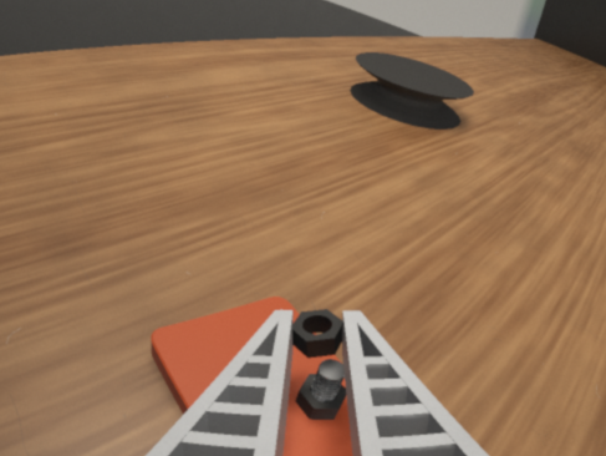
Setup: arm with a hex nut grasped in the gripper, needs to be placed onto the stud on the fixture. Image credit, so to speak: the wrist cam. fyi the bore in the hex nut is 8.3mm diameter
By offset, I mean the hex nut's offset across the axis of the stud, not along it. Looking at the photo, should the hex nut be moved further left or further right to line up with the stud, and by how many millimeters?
Further right, 6 mm
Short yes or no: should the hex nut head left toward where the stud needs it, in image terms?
No
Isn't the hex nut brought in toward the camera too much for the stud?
No
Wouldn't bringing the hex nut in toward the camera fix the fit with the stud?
Yes
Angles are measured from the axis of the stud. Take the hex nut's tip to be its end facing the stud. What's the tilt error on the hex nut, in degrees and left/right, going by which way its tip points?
15° right
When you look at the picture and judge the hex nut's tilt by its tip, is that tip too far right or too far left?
The tip is too far right.
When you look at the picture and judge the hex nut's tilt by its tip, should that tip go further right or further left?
The tip should go further left.
